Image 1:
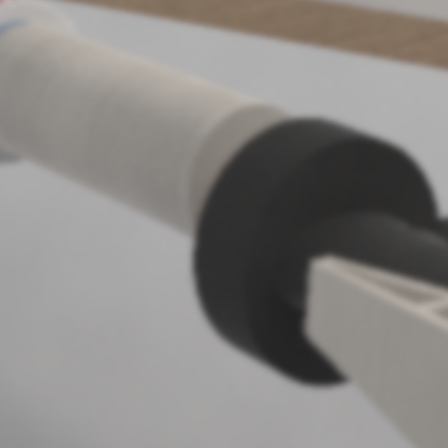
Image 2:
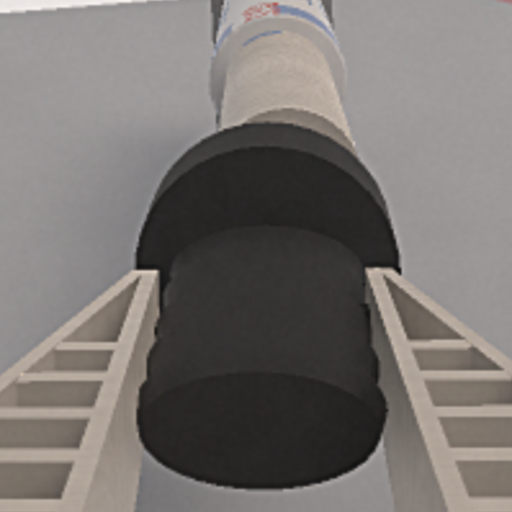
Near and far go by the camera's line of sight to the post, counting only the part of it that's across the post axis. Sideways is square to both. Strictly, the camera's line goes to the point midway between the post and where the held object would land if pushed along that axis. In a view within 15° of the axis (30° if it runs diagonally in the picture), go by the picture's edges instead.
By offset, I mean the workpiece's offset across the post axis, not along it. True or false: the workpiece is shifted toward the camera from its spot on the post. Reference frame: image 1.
True
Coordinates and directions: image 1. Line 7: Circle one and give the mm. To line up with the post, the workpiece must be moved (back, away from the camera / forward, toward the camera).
Back, away from the camera, 1.1 mm
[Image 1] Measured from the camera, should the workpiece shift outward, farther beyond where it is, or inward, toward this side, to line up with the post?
Outward
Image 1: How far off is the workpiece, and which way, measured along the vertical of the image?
4.7 mm toward the bottom
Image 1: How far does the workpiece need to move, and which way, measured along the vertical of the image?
4.7 mm toward the top
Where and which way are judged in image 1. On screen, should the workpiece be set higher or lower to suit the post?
higher
